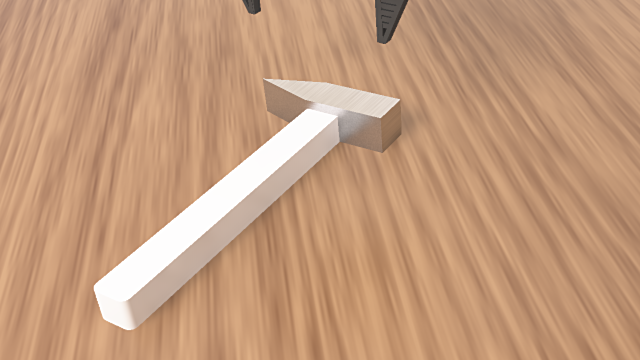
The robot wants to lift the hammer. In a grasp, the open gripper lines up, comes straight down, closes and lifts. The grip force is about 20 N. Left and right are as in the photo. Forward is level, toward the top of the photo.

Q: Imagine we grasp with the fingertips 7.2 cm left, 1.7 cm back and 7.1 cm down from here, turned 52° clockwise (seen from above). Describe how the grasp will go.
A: The fingers miss it, and close on air.
